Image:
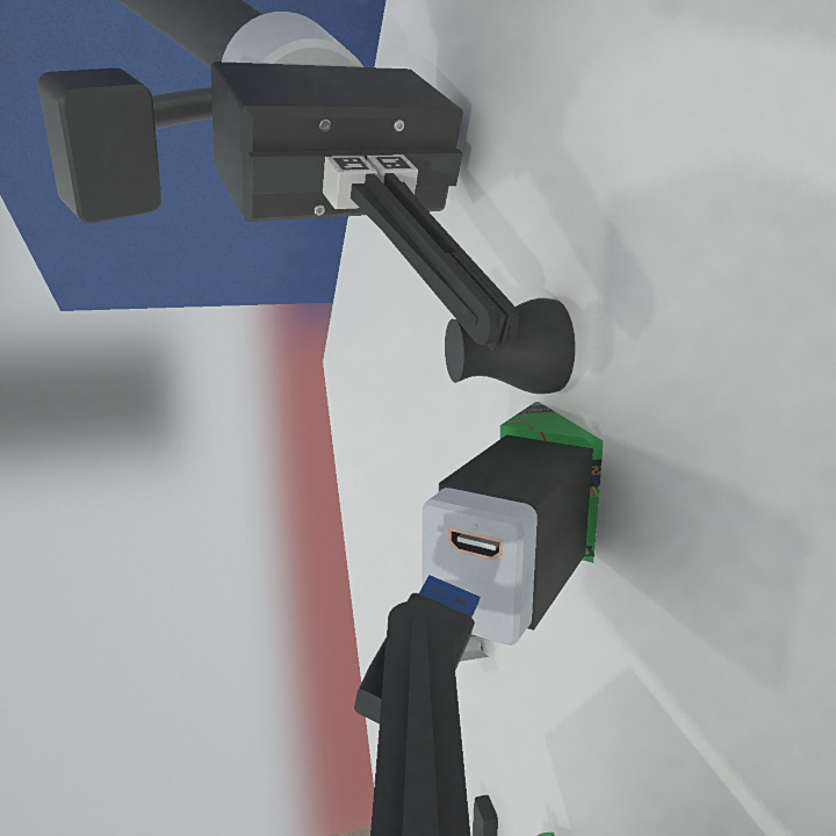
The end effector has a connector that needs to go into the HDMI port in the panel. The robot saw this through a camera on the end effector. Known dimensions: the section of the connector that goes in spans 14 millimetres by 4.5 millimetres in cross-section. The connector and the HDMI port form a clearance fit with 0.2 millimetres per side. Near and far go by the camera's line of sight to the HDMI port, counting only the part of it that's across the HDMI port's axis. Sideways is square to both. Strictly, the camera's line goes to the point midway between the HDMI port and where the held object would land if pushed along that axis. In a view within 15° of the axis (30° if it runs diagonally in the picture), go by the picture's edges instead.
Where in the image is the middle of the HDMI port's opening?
[474, 544]
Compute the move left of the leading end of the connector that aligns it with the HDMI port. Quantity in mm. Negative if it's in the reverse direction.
+4.5
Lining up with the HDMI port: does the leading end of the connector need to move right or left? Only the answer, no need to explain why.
left
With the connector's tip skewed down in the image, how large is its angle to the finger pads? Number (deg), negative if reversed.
-13
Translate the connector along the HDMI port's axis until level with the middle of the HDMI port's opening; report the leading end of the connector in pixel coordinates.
[480, 562]
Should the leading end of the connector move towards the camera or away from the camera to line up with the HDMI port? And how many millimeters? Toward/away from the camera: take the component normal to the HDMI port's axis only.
towards, 2.7 mm
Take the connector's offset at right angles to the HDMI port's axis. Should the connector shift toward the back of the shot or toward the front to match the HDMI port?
Toward the front
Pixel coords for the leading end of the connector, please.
[453, 591]
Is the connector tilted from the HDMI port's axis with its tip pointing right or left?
left
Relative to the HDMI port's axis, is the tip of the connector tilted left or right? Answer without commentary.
left
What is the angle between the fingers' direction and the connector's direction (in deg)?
26°
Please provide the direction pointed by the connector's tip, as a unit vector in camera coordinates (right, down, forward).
[0.38, -0.46, 0.80]
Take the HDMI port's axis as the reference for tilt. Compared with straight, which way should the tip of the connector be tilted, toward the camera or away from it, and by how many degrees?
Away from the camera, 7°
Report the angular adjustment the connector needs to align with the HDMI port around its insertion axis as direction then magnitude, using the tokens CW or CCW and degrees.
CCW 16
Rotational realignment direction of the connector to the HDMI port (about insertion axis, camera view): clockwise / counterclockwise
counterclockwise
